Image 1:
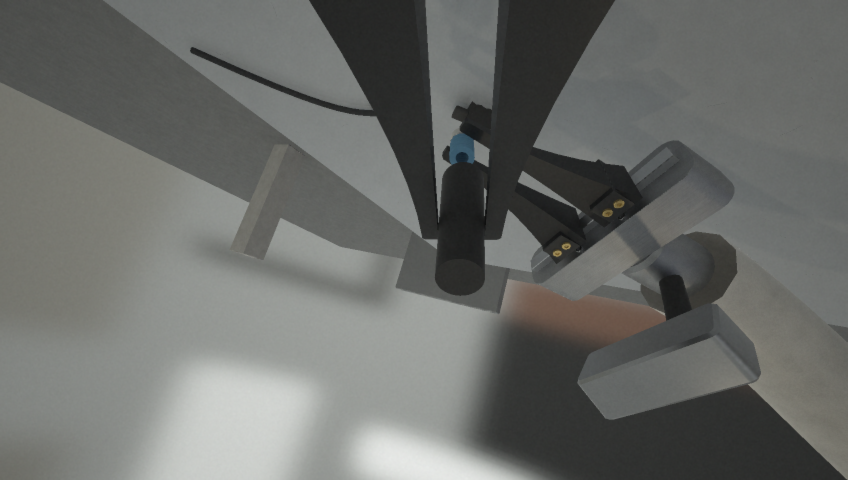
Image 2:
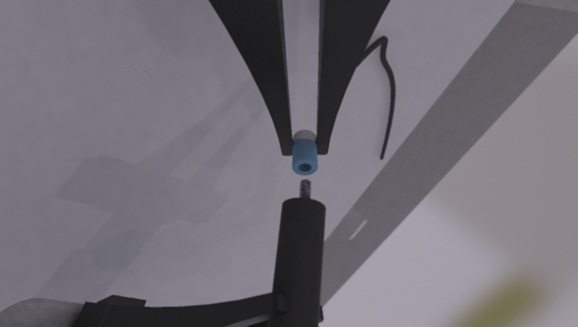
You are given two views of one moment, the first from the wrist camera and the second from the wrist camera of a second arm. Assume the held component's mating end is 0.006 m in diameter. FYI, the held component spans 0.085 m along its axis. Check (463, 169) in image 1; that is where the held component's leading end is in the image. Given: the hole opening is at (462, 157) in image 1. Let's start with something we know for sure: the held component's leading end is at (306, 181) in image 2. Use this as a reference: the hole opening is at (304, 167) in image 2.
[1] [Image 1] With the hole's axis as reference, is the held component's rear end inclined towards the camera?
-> Yes

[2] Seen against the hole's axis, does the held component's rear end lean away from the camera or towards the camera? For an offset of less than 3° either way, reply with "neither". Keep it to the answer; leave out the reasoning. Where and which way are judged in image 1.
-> Towards

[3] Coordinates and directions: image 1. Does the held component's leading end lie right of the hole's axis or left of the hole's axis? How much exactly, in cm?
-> Right, 0.07 cm

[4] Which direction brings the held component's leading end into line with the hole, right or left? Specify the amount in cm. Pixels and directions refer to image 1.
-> Left, 0.07 cm
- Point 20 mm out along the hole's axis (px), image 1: (462, 178)
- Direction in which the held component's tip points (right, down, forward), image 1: [0.10, -0.61, 0.79]
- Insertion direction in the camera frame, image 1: [0.07, -0.70, 0.71]
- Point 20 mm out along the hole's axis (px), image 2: (305, 200)
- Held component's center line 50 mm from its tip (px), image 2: (296, 292)
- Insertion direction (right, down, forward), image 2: [0.02, -0.78, 0.63]
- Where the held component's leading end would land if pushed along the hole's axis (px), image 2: (305, 166)
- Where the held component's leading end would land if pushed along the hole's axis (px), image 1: (463, 159)

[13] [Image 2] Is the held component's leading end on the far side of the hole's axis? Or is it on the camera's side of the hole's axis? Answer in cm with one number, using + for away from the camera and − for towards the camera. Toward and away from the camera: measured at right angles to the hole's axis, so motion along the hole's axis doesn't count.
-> -0.11

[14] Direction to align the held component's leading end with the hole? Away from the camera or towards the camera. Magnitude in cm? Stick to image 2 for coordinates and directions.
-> Away, 0.11 cm
